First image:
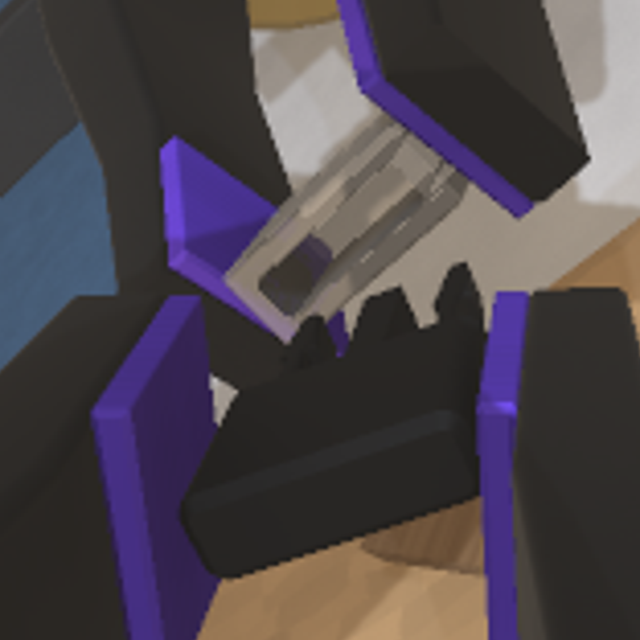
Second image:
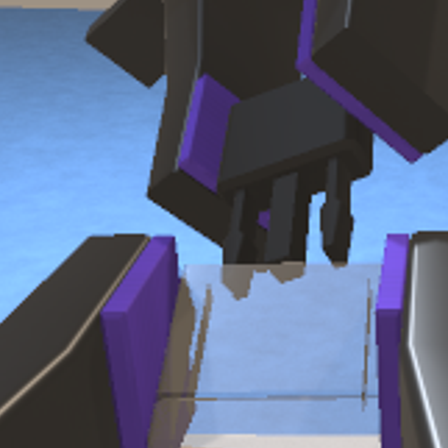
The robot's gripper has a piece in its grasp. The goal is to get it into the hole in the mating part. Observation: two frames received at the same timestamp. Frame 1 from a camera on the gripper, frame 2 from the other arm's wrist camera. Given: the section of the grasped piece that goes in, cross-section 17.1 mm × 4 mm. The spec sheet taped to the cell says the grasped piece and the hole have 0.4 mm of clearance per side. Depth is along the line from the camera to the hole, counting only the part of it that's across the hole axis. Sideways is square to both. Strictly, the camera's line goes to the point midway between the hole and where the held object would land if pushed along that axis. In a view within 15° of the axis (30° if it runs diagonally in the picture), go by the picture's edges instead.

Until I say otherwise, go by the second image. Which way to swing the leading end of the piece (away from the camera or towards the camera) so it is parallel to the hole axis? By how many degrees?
away, 3°
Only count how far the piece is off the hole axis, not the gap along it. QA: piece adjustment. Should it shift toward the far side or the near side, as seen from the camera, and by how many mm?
Near side, 6.9 mm
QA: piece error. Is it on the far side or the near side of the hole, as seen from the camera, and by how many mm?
Far side, 6.9 mm
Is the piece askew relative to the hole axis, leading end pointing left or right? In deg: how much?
right, 1°
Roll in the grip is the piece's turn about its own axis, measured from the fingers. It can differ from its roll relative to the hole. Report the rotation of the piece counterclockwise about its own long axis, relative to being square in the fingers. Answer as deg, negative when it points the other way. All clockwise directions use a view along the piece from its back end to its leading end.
19
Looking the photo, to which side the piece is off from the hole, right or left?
Left
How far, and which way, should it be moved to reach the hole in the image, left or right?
1.0 mm right
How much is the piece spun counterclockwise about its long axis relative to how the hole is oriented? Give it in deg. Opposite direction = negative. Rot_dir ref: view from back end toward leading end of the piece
-21
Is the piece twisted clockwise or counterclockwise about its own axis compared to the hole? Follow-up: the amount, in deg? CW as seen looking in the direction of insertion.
clockwise, 21°
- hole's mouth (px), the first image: (339, 242)
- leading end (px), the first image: (392, 309)
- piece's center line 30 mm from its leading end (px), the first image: (343, 465)
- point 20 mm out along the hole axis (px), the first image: (290, 319)
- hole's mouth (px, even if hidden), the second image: (290, 289)
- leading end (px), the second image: (284, 272)
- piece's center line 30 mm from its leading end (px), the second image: (299, 121)
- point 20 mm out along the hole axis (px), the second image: (305, 168)
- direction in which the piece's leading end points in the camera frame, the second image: [0.04, 0.72, -0.69]
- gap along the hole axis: 8.5 mm
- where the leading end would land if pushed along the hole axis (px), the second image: (277, 326)
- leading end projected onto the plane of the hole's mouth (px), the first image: (408, 277)
